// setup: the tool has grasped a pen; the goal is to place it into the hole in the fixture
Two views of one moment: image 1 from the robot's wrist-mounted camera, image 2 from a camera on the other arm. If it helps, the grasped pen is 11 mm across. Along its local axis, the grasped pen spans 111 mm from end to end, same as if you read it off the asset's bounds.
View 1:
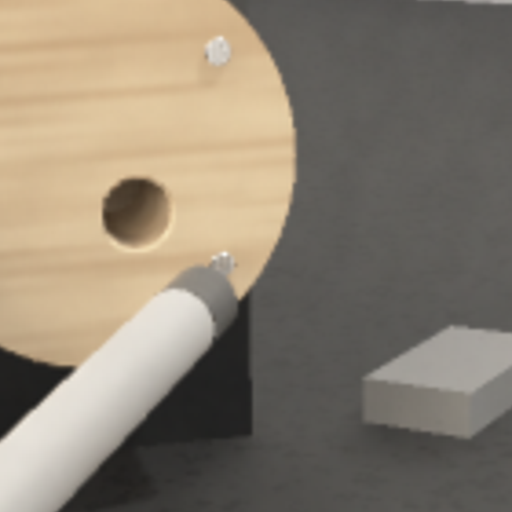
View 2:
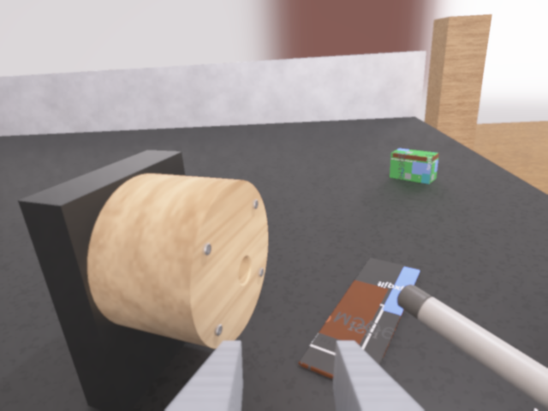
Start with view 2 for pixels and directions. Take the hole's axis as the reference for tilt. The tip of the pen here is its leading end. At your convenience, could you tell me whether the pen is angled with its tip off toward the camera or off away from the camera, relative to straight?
Away
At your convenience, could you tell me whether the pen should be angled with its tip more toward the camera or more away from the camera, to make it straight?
Toward
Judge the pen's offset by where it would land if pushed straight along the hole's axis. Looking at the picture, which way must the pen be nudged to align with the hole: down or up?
Down
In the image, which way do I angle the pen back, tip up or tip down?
Tip down
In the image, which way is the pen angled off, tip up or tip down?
Tip up
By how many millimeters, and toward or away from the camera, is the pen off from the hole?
2.3 mm toward the camera.
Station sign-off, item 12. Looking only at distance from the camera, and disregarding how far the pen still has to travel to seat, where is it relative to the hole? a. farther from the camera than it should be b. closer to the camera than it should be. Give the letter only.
b
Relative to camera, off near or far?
Near
